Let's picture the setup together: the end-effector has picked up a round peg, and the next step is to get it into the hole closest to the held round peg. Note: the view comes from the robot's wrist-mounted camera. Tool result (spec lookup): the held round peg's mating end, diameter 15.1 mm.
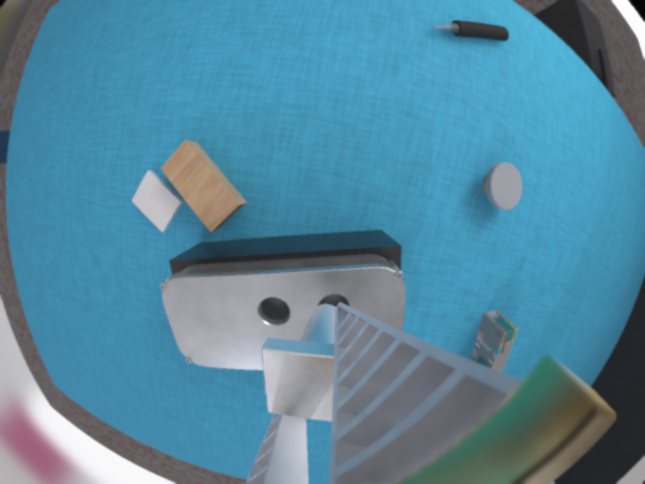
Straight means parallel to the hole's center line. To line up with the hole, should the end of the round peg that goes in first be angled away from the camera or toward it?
toward

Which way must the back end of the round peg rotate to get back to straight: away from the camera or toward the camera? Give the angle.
Away from the camera, 7°

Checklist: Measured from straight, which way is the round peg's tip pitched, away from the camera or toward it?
The tip is pitched 7° away from the camera.

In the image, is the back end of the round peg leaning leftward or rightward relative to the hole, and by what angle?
Leftward, 7°

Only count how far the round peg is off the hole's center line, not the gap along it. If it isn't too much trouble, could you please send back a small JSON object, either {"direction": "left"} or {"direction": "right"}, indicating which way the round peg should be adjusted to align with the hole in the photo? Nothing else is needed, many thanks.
{"direction": "right"}

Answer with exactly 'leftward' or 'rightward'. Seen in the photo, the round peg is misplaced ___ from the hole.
leftward

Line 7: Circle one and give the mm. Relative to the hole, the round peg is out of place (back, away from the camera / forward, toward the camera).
Forward, toward the camera, 9.9 mm

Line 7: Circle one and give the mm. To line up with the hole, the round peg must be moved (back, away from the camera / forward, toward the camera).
Back, away from the camera, 9.9 mm

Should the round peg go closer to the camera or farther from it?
Farther
